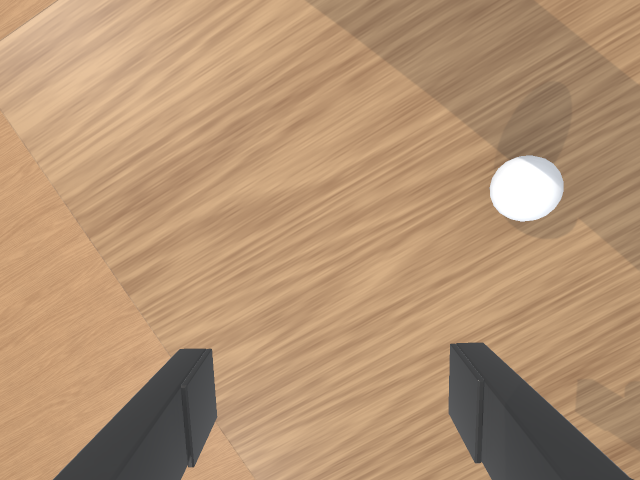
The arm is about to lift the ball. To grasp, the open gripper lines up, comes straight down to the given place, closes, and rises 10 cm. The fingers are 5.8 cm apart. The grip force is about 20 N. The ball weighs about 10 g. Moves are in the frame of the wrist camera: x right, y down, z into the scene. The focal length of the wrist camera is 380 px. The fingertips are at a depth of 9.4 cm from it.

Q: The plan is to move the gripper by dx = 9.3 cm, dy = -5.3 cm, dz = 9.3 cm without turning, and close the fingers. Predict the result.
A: It's held firmly, and lifts cleanly.

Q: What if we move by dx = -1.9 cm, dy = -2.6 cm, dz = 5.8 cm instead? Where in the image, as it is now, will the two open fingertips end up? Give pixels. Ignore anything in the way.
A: (206, 265) and (351, 261)

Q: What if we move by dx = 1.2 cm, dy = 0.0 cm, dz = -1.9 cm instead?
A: (246, 419) and (541, 414)

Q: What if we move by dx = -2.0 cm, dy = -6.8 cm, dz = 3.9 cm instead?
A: (187, 148) and (352, 142)

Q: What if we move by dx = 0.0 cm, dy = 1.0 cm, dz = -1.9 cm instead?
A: (188, 469) and (482, 465)

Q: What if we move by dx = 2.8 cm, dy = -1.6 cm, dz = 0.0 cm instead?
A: (325, 317) and (560, 311)

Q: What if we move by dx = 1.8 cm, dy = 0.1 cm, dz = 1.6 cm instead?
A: (291, 365) and (491, 361)

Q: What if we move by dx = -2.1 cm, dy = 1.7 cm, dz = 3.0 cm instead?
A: (177, 401) and (353, 397)
